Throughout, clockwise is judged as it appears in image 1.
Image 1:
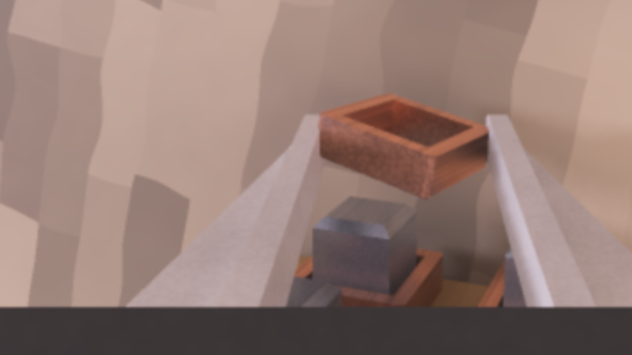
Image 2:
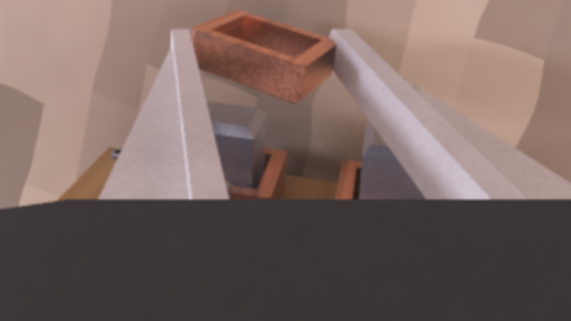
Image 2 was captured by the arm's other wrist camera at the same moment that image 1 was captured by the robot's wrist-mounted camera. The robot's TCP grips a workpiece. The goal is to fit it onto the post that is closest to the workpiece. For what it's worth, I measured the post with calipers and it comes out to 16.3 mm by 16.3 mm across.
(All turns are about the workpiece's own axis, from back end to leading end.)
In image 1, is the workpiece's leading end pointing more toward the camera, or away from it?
away

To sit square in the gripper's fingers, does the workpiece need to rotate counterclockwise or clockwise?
counterclockwise

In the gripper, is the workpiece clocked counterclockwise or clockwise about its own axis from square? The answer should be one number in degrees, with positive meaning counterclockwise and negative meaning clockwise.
-31
